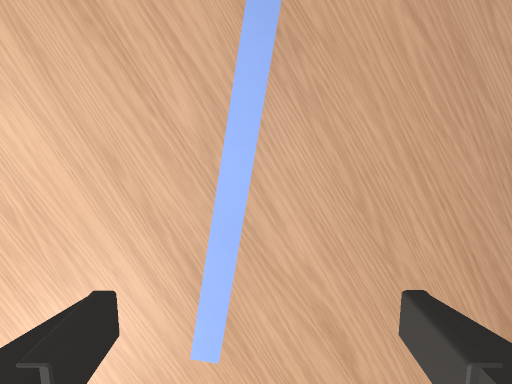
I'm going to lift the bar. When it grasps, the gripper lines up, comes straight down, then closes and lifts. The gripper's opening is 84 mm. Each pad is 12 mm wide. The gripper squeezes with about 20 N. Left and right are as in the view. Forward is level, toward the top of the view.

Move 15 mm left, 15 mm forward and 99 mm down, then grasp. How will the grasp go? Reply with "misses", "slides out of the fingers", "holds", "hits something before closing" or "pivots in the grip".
misses

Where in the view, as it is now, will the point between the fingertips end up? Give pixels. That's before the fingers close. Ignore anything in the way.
[233, 199]

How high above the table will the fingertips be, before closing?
31 mm

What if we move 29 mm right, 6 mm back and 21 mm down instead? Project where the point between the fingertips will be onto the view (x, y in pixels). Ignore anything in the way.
[339, 299]

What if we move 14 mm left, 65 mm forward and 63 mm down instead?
[227, 105]

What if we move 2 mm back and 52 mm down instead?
[258, 256]
